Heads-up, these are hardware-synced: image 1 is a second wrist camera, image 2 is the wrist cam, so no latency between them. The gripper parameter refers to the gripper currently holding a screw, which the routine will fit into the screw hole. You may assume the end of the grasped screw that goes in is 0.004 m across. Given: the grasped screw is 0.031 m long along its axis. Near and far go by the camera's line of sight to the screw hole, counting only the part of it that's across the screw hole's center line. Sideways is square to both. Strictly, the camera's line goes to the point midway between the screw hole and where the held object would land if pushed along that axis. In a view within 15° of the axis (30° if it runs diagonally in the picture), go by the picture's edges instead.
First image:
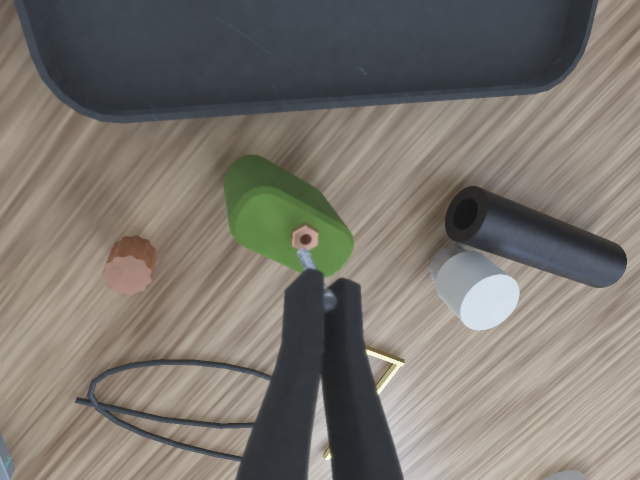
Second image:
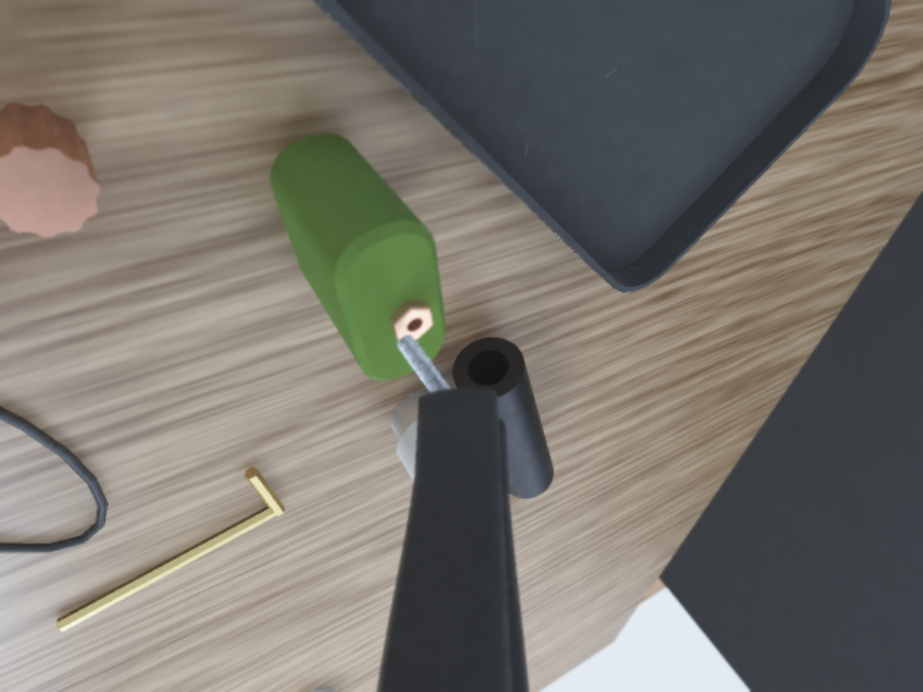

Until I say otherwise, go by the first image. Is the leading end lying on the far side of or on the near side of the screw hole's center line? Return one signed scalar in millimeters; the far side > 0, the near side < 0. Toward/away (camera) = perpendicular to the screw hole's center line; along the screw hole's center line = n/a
+2.7

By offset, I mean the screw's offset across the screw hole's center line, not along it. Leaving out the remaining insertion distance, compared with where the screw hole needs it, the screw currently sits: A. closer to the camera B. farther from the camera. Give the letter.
B
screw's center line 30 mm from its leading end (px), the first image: [325, 301]
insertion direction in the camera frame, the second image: [-0.50, -0.63, 0.59]
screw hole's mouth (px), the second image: [414, 324]
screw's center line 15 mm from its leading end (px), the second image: [437, 385]
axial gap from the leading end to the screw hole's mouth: 2.5 mm
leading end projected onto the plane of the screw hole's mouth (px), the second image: [400, 333]
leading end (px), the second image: [405, 340]
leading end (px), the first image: [302, 252]
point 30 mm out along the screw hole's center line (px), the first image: [328, 285]

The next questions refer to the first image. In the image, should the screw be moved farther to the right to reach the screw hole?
Yes

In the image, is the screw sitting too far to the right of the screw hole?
No
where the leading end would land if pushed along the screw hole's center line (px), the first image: [301, 249]
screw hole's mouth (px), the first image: [305, 239]
